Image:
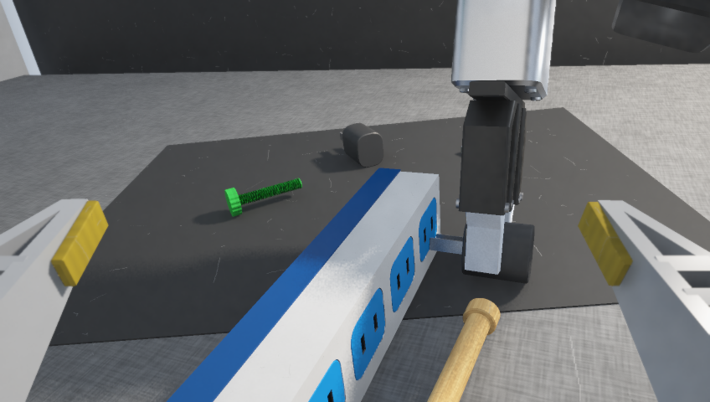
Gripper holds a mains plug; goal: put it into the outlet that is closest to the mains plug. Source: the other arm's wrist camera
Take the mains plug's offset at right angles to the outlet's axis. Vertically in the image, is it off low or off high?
Low
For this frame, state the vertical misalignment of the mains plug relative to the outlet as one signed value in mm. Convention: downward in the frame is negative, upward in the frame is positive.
-6 mm
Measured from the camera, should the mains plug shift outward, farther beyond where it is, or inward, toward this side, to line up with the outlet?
Inward
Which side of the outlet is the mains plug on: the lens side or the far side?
the far side
